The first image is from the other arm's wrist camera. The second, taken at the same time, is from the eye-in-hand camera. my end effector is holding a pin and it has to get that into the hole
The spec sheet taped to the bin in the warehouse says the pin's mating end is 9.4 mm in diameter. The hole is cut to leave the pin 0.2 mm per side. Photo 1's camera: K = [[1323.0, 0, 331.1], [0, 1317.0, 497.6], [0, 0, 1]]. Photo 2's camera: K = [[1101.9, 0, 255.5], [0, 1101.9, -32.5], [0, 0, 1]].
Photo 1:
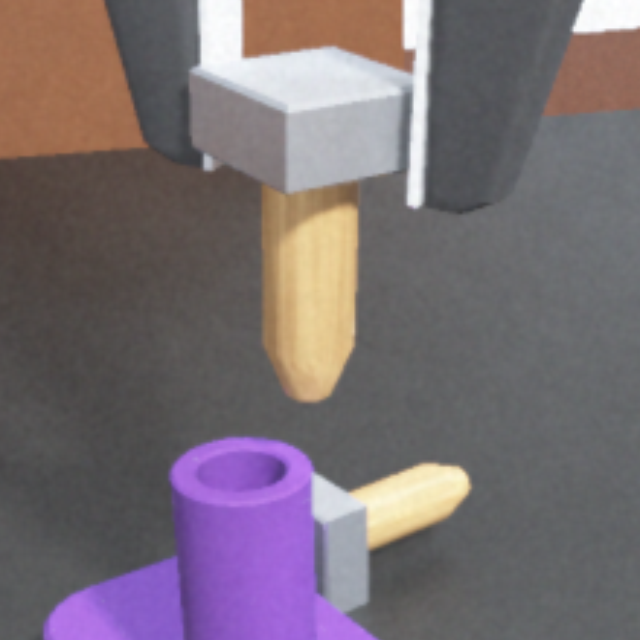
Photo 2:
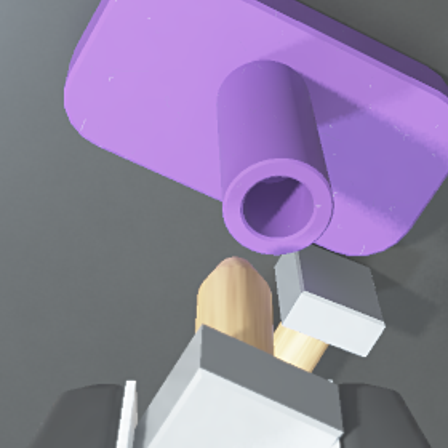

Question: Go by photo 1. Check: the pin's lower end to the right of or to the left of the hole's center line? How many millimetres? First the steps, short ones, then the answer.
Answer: Tip at (307, 390), hole at (241, 468)
Gap along the axis ≈ 8.9 mm
Pushed straight in, it lands at (309, 464)
Its miss has a component of 68.6 px to the right
Scale that way ≈ 9.15 px/mm
Offset = 68.6 / 9.15 = 7.5 mm
So: right, 7.5 mm

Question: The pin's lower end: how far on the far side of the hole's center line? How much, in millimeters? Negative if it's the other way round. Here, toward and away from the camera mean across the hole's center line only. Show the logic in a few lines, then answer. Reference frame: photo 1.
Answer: Photo 1: tip at (307, 390), hole at (241, 468)
Photo 2: tip at (235, 272), hole at (278, 209)
Let g be the gap along the axis, d the offset away from photo 1's camera, and s the offset to the right in photo 1
s ≈ 7.5 mm
In photo 1 it looks 7.9 mm out along the axis: 0.88 g + 0.47 d - 0.01 s = 7.9
In photo 2 it looks 7.3 mm out along the axis: 0.54 g + 0.78 d + 0.3 s = 7.3
Solving: g = 8.9 mm, d = 0.3 mm
So: 0.3

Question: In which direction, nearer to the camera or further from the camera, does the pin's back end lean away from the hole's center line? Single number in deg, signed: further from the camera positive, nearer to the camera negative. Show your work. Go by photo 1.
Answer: Tip at (307, 390)
30 mm back along its center line: (311, 107)
If it were straight, that would be at (300, 104)
The difference has a component of 3.2 px nearer to the camera
At about 2.42 px/mm, that's 3.2 / 2.42 = 1.3 mm
Its back end leans asin(1.3 / 30) = 2° that way, so its tip points further from the camera
So: -2
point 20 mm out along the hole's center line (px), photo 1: (231, 295)
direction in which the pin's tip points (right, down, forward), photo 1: [-0.02, 0.85, 0.52]
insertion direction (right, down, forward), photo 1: [0.01, 0.87, 0.49]
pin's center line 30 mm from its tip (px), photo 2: (233, 439)
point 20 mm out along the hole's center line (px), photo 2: (292, 300)
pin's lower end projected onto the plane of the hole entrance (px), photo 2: (232, 234)
